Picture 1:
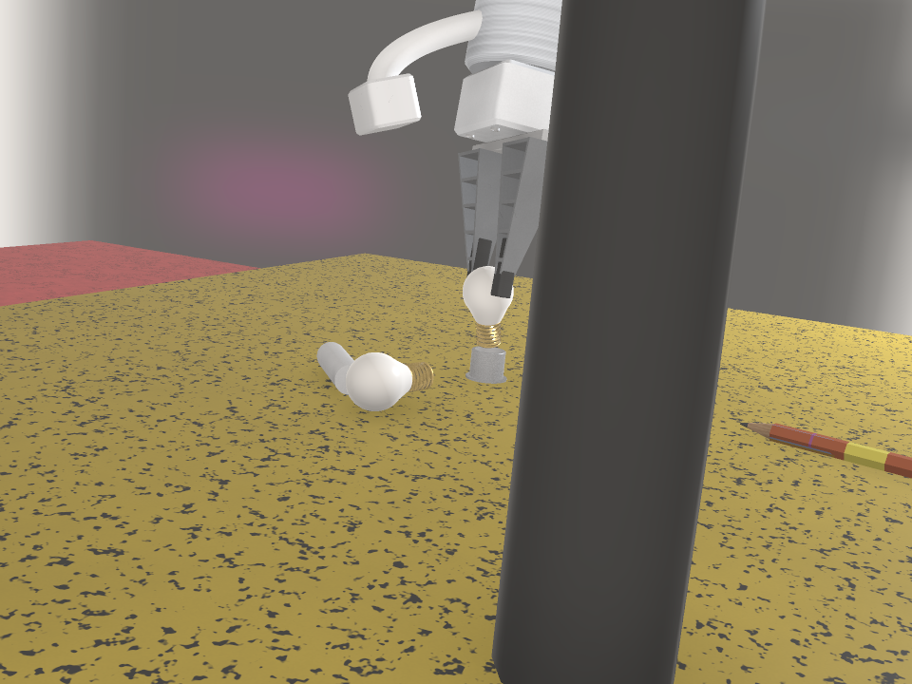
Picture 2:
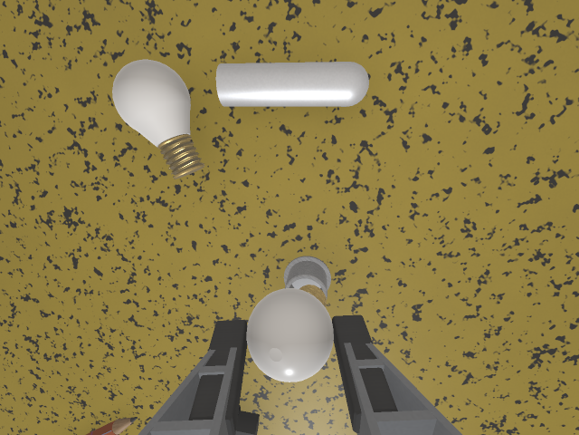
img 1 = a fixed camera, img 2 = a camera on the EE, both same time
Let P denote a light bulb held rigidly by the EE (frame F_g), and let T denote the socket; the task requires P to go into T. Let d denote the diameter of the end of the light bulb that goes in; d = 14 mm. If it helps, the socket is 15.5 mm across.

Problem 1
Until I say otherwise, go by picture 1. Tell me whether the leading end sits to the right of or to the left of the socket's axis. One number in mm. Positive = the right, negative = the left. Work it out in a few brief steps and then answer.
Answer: Leading end at (488, 343), socket at (488, 349)
Gap along the axis ≈ 3.2 mm
Pushed straight in, it lands at (488, 348)
Its miss has a component of 0.8 px to the left
Scale that way ≈ 1.82 px/mm
Offset = 0.8 / 1.82 = 0.4 mm
=> -0.4
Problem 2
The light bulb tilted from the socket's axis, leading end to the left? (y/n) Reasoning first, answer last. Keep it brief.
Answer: Leading end at (488, 343)
30 mm back along its center line: (488, 292)
If it were straight, that would be at (494, 289)
The difference has a component of 5.9 px to the left
At about 1.85 px/mm, that's 5.9 / 1.85 = 3.2 mm
Its back end leans asin(3.2 / 30) = 6° that way, so its leading end points to the right
=> No
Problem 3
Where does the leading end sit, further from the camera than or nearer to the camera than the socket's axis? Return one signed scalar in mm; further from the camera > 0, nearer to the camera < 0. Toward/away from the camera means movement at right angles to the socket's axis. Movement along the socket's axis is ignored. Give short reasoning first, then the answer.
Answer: Picture 1: leading end at (488, 343), socket at (488, 349)
Picture 2: leading end at (310, 300), socket at (305, 294)
Let g be the gap along the axis, d the offset away from picture 1's camera, and s the offset to the right in picture 1
s ≈ -0.5 mm
In picture 1 it looks 3.7 mm out along the axis: 0.98 g + 0.21 d = 3.7
In picture 2 it looks 2.5 mm across the axis (right is positive): 0.95 d - 0.3 s = 2.5
Solving: g = 3.2 mm, d = 2.5 mm
=> 2.5
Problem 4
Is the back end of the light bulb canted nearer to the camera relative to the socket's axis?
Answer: Yes
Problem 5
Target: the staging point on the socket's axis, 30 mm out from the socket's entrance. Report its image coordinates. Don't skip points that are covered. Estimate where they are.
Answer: (494, 296)
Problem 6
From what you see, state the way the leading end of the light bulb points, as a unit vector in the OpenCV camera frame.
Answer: [0.03, 0.90, 0.43]
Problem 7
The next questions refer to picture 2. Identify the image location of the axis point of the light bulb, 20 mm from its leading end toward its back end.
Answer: (298, 319)
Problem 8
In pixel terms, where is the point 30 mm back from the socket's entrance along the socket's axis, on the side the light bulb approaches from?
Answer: (300, 341)
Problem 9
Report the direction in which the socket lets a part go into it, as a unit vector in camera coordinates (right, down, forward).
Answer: [0.12, -0.26, 0.96]
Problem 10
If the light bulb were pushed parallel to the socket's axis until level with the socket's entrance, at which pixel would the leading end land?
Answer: (311, 296)
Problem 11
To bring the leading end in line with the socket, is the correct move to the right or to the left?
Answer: Left
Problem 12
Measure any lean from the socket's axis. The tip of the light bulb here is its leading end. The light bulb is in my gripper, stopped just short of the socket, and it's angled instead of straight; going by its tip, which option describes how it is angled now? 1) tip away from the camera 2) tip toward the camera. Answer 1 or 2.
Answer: 1
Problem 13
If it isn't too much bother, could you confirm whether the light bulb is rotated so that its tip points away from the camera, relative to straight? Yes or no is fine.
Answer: Yes
